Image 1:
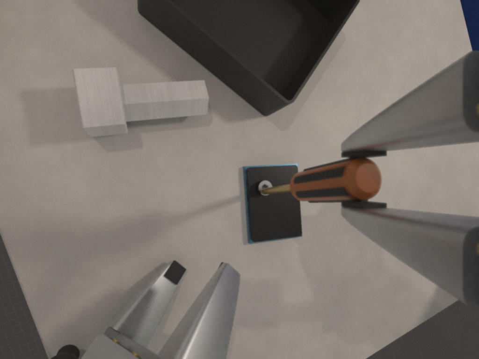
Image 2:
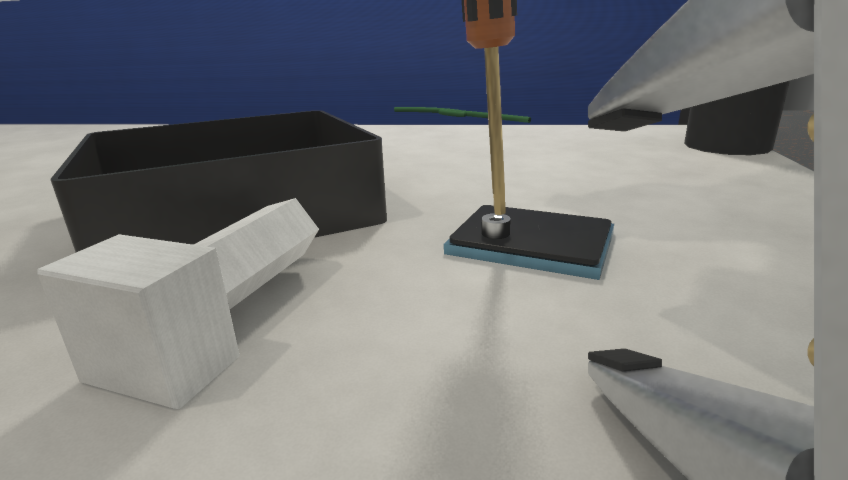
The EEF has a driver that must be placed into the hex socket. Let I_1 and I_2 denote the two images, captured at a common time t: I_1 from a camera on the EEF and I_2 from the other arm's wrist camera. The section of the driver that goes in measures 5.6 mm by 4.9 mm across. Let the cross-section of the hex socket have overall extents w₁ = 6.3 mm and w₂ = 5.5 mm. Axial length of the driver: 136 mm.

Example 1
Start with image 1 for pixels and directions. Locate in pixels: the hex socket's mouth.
[265, 187]
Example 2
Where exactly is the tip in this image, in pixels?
[264, 191]
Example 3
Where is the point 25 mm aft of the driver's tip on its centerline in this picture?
[274, 190]
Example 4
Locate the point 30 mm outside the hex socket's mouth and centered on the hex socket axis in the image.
[280, 188]
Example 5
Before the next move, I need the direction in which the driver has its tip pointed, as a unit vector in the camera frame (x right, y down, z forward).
[-0.26, 0.08, 0.96]
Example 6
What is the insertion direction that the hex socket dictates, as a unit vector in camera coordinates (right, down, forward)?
[-0.32, 0.02, 0.95]
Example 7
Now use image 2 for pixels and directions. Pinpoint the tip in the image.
[499, 213]
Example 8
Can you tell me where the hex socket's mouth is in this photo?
[496, 218]
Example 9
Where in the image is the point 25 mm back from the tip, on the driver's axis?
[497, 160]
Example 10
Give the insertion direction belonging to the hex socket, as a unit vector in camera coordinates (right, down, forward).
[0.03, 0.92, 0.40]
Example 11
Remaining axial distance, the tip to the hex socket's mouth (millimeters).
4.0 mm
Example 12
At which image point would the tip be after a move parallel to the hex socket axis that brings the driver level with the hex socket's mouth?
[499, 221]
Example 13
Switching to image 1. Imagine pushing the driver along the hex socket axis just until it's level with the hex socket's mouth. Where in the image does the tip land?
[262, 191]
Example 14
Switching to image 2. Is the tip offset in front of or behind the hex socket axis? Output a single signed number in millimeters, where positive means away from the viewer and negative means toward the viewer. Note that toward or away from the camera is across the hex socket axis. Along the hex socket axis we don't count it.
-4.0
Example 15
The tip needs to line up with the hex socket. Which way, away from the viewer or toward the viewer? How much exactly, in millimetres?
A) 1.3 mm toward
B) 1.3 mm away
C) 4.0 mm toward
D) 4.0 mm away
D
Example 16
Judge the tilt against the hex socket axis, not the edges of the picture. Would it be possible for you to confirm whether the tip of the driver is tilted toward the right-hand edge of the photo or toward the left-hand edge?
It is tilted toward the right-hand edge.
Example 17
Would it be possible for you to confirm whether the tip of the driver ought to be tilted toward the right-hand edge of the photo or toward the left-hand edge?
It ought to be tilted toward the left-hand edge.
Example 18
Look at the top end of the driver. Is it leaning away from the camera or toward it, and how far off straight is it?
Toward the camera, 2 degrees
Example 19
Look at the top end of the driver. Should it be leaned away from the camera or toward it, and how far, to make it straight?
Away from the camera, 2 degrees
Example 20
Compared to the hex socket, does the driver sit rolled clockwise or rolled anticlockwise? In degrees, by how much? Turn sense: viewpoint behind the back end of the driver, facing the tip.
Can't tell exactly from this view: somewhere between 22 degrees clockwise and 16 degrees anticlockwise. A closer look or another angle would help.
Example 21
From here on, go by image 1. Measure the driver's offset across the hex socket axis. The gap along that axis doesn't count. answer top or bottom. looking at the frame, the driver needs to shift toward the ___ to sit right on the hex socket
top
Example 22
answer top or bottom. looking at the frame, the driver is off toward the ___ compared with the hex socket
bottom
